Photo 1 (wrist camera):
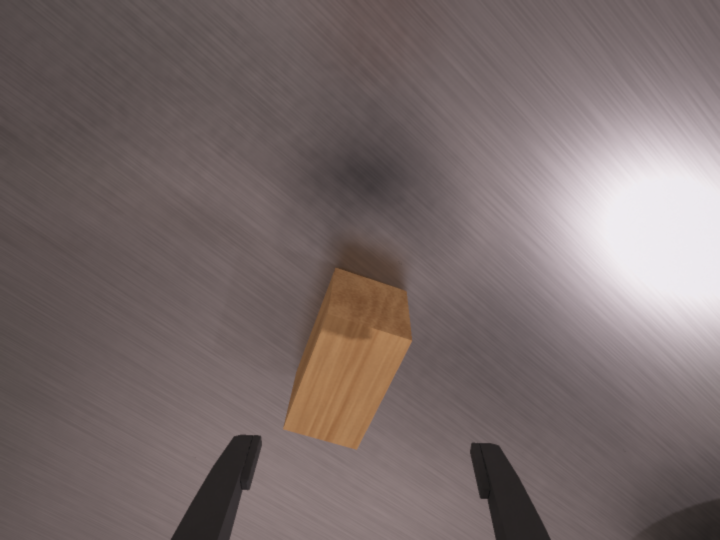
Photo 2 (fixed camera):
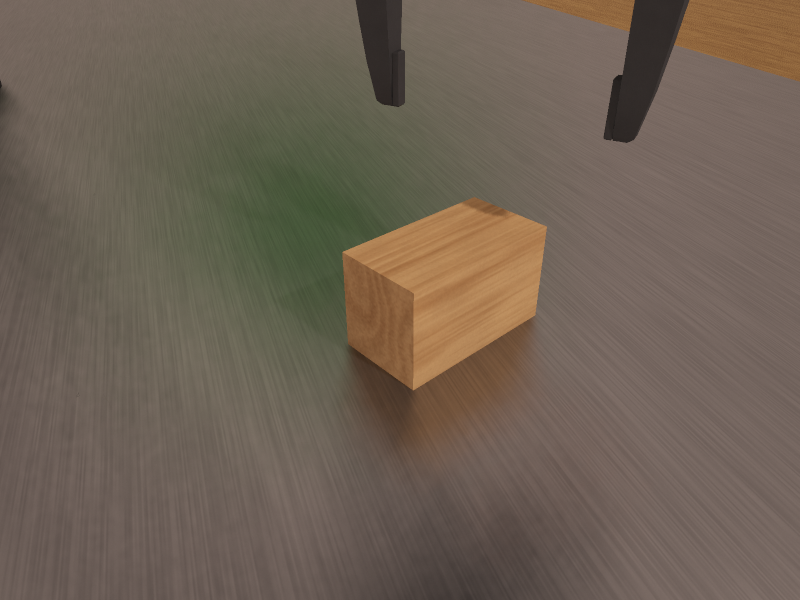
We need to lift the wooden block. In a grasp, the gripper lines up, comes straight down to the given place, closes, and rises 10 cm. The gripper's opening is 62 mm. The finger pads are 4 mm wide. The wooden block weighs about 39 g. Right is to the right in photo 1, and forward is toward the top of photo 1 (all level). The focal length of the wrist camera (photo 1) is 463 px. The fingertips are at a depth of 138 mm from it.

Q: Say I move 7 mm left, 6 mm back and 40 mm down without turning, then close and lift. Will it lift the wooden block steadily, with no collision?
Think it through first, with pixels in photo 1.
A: Open fingertips: [268, 366] and [431, 371]
Their height above the table: 30 mm
Way in: clear.
The fingers overlap it by 5 mm from their tips.
Width at the pads: 34 mm
Once gripped, the pads press on it about 20° from head-on.
Weight: about 39 g
Center of mass: [346, 358], 5 mm horizontally from the middle of where it's gripped
The pads can hold that.
Answer: Yes
